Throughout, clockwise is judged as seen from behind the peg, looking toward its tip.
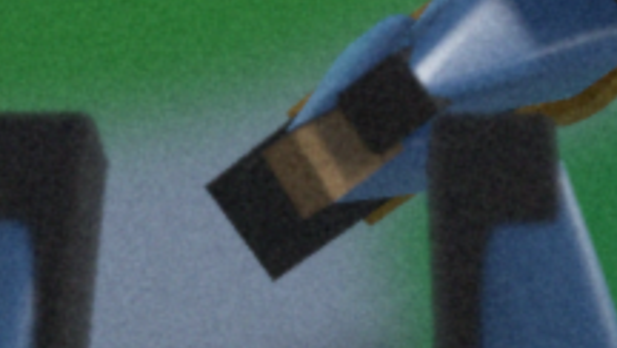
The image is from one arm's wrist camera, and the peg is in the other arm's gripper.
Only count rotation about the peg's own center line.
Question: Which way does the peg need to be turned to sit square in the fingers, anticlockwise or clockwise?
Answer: Clockwise
